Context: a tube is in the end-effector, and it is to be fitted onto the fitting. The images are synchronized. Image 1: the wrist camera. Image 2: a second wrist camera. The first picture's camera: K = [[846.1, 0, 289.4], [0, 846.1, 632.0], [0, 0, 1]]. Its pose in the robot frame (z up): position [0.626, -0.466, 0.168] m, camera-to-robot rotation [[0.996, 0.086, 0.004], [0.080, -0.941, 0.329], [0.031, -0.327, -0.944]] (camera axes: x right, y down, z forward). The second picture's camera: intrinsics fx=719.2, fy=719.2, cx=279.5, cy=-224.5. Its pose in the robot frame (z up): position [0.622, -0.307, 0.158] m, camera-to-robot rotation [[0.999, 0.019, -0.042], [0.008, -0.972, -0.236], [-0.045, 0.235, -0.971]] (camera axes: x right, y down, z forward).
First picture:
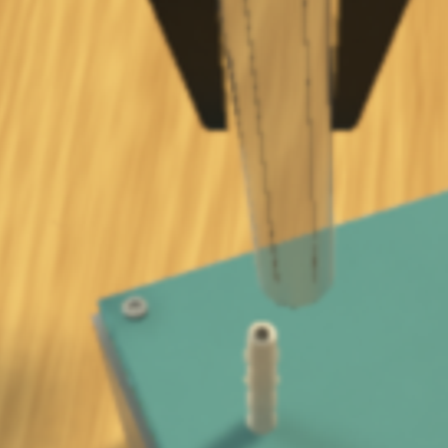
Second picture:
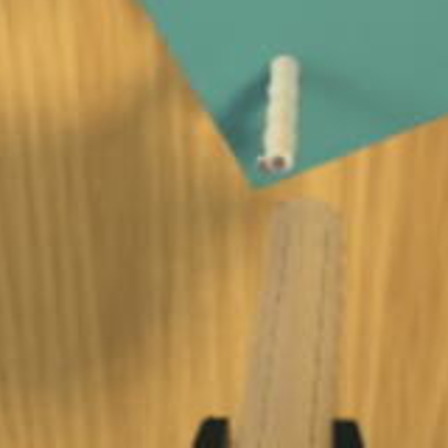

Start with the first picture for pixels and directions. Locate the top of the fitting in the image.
(262, 333)
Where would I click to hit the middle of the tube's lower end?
(296, 275)
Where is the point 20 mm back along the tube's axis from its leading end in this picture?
(286, 151)
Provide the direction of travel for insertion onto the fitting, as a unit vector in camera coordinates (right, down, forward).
[-0.03, 0.33, 0.94]
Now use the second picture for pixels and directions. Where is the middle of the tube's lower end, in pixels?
(308, 223)
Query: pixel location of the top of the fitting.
(279, 162)
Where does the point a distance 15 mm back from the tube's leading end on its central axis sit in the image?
(295, 344)
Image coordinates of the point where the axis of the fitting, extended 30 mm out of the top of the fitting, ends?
(265, 375)
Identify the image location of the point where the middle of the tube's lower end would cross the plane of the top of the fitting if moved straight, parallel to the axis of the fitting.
(308, 160)
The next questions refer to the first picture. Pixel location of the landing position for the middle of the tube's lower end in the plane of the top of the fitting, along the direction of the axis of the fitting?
(292, 332)
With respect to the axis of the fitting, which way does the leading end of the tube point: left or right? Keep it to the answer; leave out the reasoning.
Right
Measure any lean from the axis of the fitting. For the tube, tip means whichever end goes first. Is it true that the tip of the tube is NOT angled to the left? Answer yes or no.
yes
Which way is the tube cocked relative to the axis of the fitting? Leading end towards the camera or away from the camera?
Away
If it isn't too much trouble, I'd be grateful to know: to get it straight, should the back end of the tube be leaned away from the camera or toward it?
Away
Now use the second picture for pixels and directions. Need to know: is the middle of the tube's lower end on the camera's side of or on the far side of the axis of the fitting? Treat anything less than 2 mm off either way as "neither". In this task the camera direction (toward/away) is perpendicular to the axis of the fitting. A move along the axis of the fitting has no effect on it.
neither
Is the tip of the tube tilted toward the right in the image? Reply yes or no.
yes
